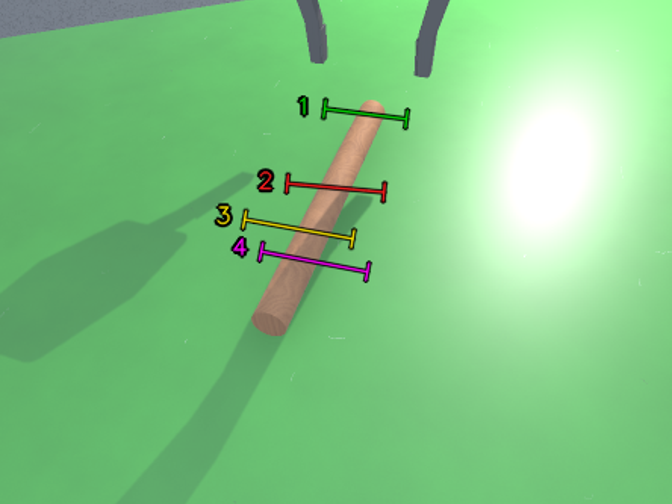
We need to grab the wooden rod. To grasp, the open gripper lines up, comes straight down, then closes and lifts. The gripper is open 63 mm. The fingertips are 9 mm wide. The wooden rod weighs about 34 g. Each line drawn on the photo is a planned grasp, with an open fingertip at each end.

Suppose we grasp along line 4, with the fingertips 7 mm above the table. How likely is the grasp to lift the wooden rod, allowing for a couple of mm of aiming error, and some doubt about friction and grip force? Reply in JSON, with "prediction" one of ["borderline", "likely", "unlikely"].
{"prediction": "likely"}
